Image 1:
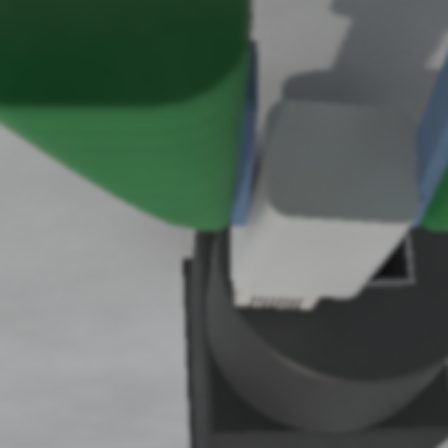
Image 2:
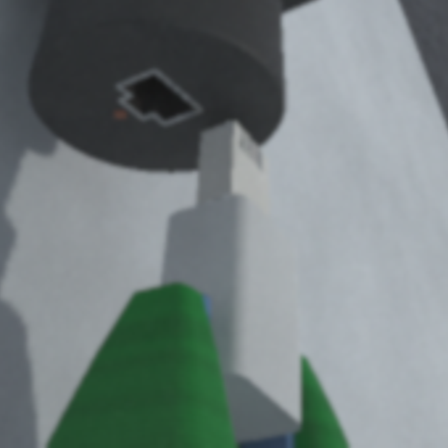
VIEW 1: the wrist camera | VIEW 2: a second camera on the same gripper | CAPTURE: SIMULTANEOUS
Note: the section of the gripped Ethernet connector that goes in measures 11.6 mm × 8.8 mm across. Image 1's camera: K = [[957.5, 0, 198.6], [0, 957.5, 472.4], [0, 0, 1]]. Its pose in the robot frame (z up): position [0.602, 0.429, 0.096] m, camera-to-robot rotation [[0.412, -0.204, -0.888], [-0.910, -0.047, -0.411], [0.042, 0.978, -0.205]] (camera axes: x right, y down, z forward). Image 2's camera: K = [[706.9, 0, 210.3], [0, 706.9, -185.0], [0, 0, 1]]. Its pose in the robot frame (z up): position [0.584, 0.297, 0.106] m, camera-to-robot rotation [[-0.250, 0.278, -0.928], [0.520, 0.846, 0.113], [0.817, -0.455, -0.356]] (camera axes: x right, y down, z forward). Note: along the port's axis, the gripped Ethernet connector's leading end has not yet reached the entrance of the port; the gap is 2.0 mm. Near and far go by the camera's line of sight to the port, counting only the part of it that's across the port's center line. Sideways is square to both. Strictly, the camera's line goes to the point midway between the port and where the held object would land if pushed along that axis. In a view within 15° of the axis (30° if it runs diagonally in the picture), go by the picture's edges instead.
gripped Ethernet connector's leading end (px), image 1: (272, 286)
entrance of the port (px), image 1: (368, 259)
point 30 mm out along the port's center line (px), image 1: (422, 155)
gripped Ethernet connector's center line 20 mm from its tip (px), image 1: (304, 229)
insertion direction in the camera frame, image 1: [-0.05, 0.21, 0.98]
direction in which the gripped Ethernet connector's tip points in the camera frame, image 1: [-0.14, 0.18, 0.97]
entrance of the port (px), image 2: (160, 98)
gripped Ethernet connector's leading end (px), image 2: (235, 144)
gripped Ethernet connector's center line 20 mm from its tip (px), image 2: (231, 264)
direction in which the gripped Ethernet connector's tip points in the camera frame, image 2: [0.06, -0.49, 0.87]
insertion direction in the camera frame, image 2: [0.04, -0.57, 0.82]
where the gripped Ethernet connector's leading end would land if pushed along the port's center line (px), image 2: (235, 133)
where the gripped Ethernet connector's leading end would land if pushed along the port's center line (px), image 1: (270, 291)

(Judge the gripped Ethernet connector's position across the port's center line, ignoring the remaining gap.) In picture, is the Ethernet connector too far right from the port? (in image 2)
Yes

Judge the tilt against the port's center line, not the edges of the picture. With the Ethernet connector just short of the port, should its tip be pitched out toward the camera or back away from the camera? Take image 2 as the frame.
Out toward the camera

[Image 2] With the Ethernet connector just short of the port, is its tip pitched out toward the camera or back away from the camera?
Back away from the camera

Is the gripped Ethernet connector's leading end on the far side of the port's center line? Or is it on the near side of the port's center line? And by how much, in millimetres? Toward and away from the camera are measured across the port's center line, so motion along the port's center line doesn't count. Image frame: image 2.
far side, 9.2 mm

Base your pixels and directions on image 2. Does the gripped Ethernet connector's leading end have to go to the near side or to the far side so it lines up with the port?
near side

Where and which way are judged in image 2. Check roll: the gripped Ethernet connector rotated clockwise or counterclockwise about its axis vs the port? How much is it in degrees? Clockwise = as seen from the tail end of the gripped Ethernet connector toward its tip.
clockwise, 2 degrees

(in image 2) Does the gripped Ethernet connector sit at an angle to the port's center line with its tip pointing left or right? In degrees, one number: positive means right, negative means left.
2

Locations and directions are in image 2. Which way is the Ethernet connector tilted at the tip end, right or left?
Right

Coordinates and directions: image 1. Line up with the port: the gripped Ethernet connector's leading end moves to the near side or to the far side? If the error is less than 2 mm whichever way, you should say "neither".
far side

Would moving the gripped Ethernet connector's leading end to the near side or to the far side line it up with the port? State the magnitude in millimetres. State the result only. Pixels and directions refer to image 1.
far side, 11.1 mm
